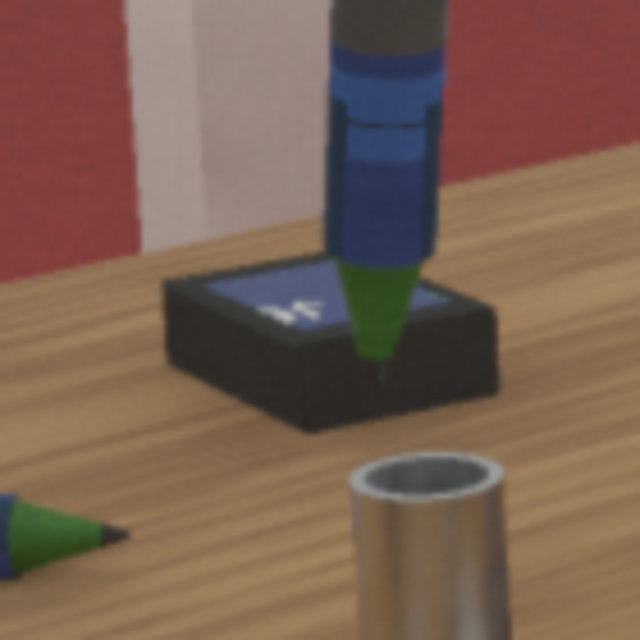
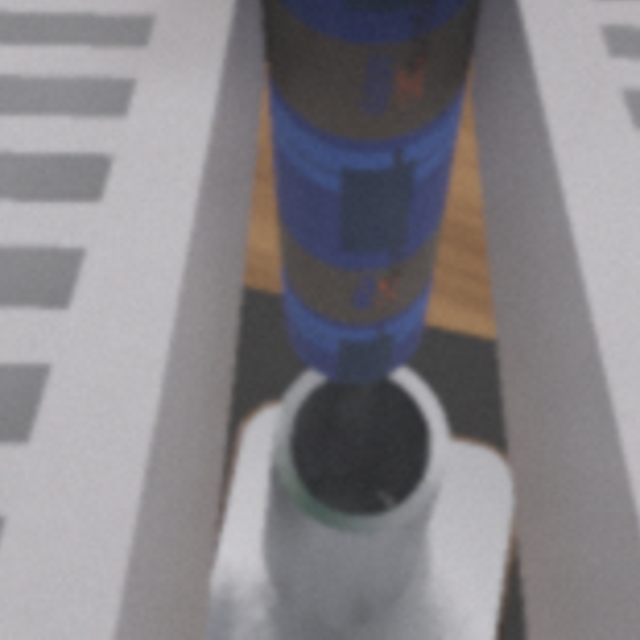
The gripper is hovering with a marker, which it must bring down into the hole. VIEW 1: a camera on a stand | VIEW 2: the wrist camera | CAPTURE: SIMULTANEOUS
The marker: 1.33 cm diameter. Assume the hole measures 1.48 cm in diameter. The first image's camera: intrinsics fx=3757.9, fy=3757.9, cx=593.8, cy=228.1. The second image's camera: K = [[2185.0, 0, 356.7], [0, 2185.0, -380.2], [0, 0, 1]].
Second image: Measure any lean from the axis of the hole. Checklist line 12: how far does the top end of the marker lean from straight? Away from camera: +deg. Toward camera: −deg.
-8°

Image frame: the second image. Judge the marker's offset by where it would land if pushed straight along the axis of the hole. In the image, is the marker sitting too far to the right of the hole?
No

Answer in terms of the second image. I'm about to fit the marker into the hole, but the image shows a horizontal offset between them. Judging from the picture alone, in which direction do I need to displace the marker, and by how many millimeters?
Right, 2.6 mm.

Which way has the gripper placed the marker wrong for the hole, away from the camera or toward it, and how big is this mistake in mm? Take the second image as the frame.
Away from the camera, 5.4 mm.
